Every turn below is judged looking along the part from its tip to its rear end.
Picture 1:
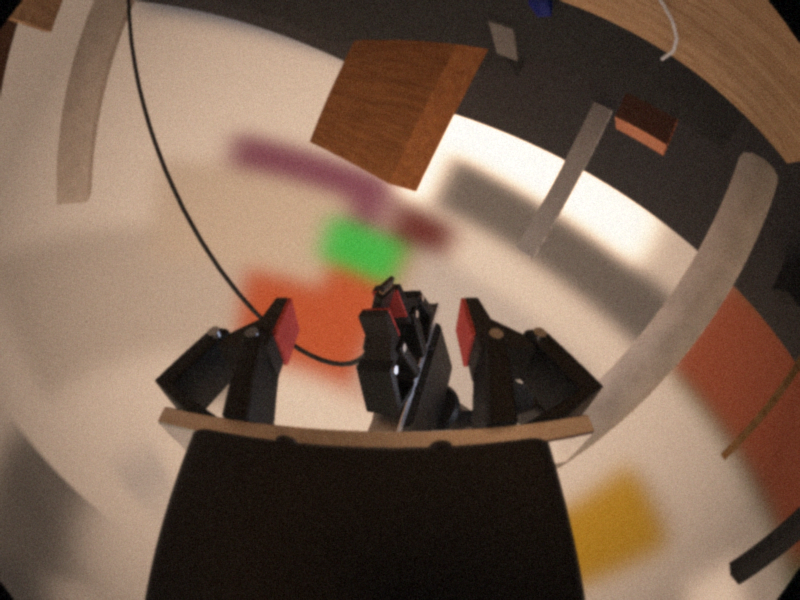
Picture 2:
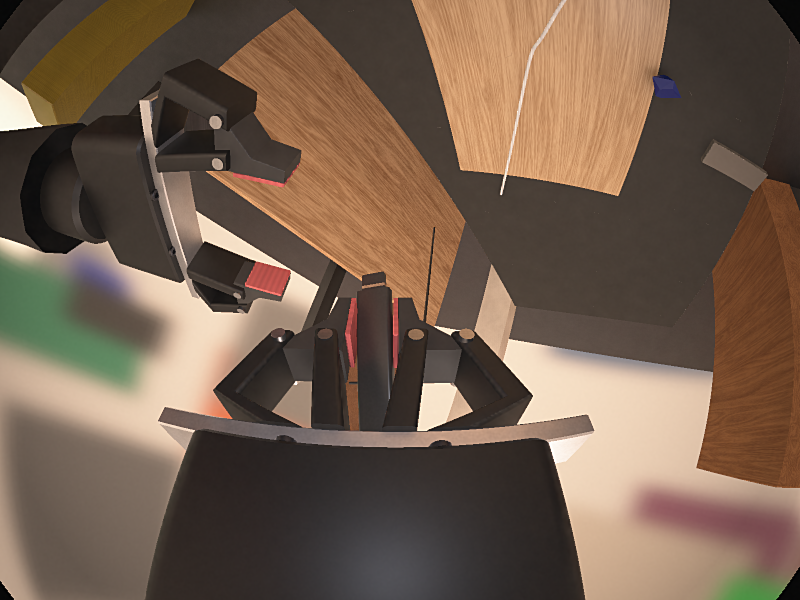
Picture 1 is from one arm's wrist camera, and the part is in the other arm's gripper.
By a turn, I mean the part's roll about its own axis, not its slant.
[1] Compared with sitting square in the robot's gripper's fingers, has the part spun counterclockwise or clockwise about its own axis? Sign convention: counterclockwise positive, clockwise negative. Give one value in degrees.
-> -17

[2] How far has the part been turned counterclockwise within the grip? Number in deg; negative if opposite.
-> -17
